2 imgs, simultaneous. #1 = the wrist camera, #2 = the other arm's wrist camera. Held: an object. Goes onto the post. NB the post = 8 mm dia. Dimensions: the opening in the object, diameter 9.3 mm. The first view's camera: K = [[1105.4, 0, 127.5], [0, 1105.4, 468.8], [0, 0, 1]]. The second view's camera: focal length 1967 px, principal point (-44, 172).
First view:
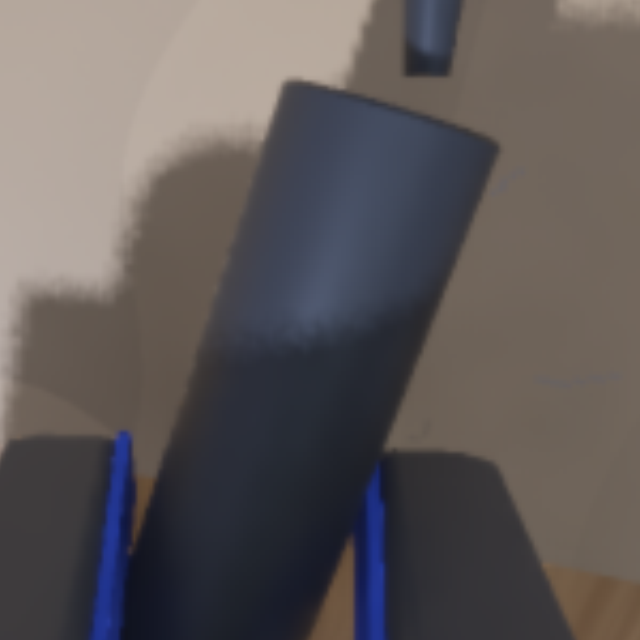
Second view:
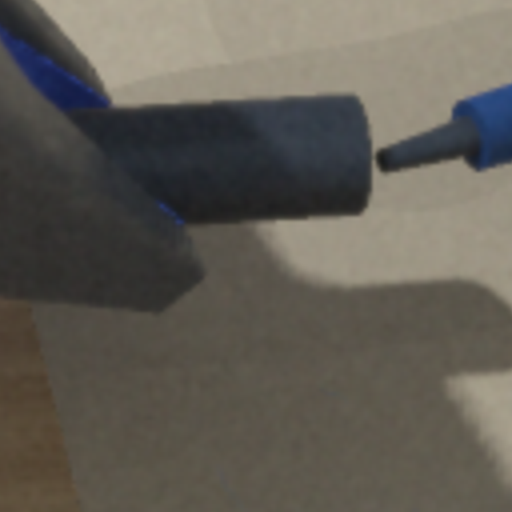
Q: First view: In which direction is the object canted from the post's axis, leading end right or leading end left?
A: right
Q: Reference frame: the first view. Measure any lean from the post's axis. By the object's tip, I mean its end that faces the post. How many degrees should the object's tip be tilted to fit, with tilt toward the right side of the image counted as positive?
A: -15.5°
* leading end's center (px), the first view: (392, 109)
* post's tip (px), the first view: (426, 76)
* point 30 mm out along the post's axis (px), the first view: (378, 602)
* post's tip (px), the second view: (380, 162)
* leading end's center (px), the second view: (357, 154)
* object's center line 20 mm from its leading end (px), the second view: (151, 166)
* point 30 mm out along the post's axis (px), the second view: (92, 248)
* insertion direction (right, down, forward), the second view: [0.94, -0.27, 0.21]
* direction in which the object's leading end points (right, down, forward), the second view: [1.00, -0.06, 0.04]
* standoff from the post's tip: 1.7 mm
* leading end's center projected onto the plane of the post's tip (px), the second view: (373, 149)
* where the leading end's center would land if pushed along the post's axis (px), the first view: (395, 76)
